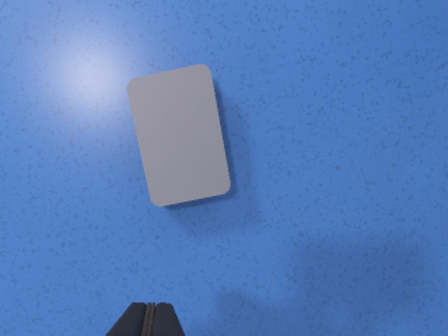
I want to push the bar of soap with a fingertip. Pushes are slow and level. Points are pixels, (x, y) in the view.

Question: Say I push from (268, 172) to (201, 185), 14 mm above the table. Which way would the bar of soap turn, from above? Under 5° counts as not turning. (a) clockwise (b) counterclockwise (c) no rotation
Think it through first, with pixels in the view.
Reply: In the view, it goes mostly left.
The center of mass is at (179, 138).
The push's line passes below the center of mass.
Pushing left, below the center of mass, turns it clockwise.
Answer: a
